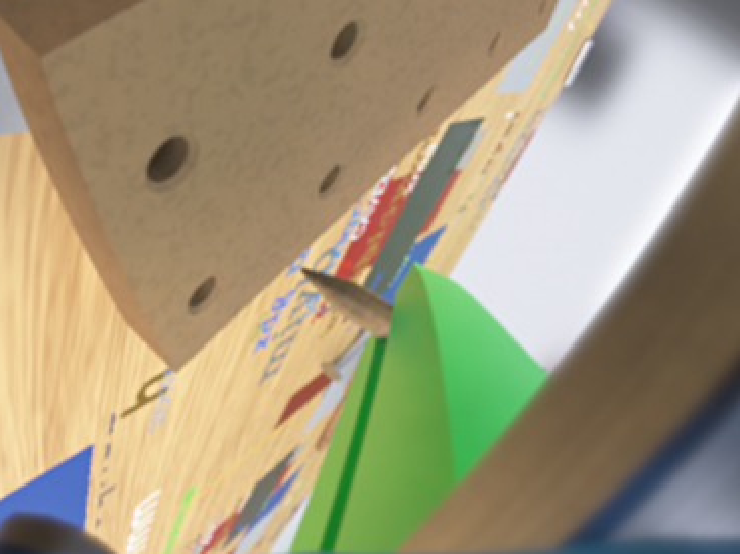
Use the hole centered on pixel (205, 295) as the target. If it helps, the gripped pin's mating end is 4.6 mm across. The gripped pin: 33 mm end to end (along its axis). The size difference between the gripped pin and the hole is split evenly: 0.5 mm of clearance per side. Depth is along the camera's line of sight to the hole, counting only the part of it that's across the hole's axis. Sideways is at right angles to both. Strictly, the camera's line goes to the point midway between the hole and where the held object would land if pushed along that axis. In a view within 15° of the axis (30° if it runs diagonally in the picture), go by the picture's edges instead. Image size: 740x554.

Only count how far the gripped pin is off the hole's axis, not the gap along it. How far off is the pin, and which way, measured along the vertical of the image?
11.1 mm toward the top

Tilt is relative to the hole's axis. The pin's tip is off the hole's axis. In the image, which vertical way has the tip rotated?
Down

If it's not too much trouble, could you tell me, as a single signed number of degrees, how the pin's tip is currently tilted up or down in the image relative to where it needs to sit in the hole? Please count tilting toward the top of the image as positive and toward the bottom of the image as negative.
-5°
